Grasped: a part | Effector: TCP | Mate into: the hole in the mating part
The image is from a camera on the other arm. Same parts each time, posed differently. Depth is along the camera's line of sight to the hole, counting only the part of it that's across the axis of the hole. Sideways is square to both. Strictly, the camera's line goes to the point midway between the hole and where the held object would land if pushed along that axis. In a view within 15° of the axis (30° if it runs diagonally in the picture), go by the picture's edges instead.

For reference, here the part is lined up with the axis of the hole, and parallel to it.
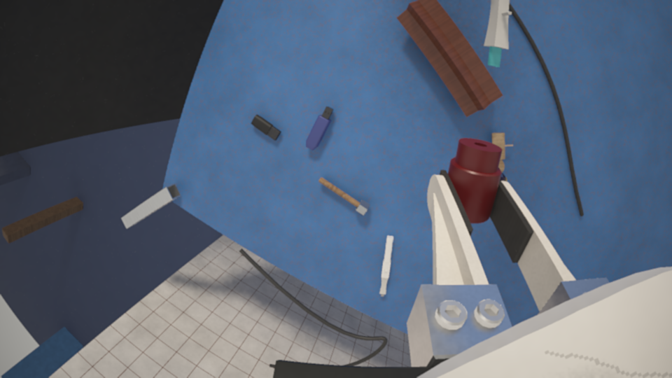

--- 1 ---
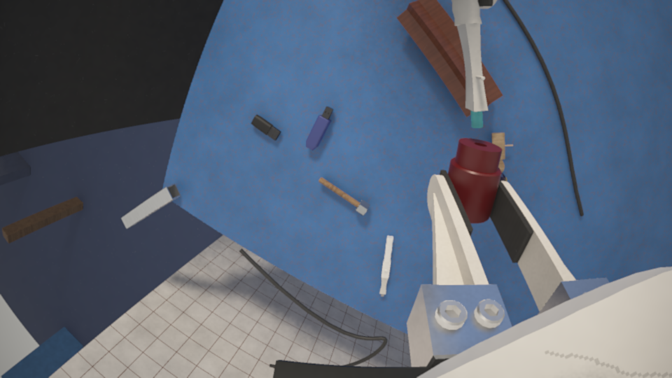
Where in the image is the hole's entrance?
[480, 144]

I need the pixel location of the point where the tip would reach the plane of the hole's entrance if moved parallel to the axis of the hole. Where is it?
[474, 141]

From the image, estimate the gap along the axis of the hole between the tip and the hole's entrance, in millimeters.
5.0 mm

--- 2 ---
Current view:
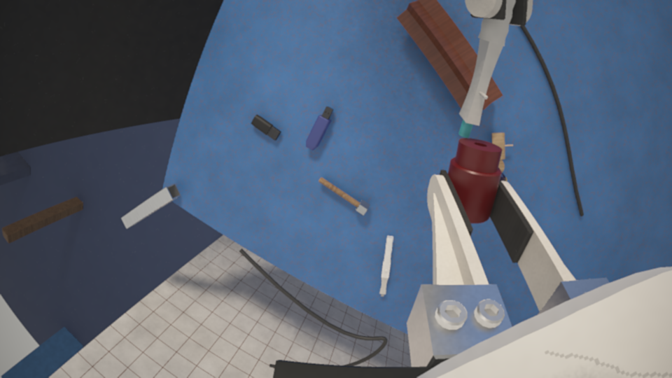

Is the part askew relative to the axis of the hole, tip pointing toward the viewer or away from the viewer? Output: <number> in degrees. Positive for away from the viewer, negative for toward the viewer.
7.4

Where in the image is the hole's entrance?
[480, 144]

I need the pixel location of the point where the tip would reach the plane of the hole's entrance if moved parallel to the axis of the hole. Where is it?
[463, 137]

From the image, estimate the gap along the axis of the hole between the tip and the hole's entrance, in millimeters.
0.7 mm

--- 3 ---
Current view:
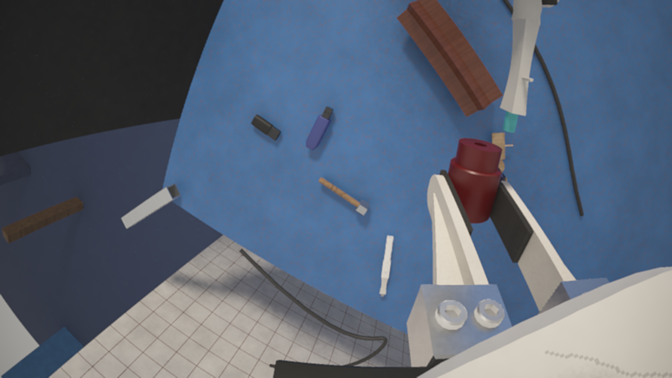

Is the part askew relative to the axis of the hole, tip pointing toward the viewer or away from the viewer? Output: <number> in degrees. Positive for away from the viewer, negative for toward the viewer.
0.2

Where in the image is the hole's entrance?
[480, 144]

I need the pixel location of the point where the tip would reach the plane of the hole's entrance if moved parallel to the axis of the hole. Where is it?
[503, 154]

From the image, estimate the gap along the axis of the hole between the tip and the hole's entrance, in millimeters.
7.3 mm

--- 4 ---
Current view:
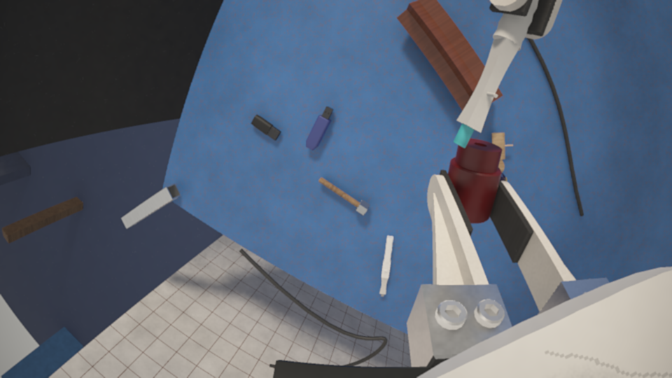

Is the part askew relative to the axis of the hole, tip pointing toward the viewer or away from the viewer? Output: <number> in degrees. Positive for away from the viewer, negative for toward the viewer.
-11.8

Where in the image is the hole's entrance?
[480, 144]

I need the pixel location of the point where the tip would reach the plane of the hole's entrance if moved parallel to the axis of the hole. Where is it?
[458, 150]

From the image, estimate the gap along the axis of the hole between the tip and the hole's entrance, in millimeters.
1.7 mm

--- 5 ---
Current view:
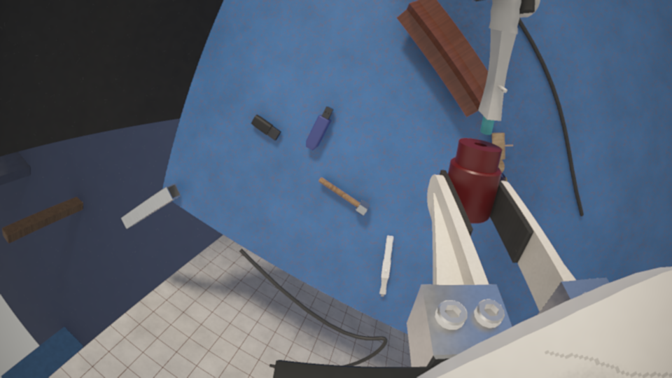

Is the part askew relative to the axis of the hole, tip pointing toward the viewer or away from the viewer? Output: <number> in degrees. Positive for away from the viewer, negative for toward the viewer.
10.0

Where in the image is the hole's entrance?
[480, 144]

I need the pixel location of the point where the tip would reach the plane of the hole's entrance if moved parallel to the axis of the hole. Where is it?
[483, 144]

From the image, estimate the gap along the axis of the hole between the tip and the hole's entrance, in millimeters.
4.0 mm

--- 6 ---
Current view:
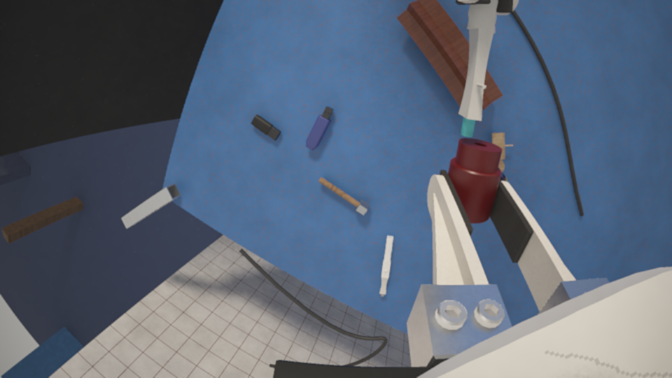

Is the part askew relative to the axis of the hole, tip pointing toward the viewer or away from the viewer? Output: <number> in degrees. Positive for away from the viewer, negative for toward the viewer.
0.0

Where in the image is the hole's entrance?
[480, 144]

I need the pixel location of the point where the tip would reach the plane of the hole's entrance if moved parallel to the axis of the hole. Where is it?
[465, 143]

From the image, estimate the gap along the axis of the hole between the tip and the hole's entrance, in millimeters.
2.6 mm

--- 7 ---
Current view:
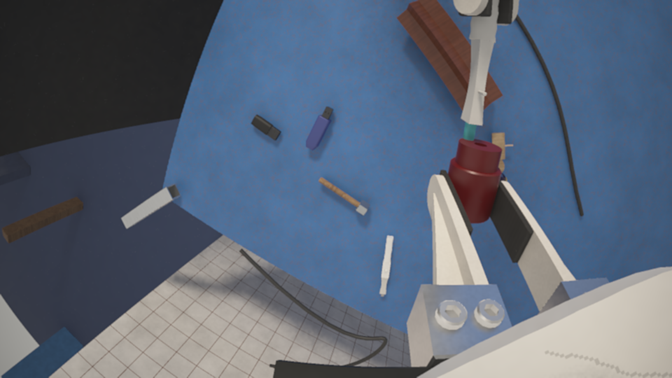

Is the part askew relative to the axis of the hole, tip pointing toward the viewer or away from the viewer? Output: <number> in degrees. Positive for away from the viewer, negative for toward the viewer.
0.3

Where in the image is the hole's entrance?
[480, 144]

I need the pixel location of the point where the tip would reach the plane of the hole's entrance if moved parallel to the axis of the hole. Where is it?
[468, 139]

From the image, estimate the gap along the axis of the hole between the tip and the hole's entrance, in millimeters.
0.2 mm
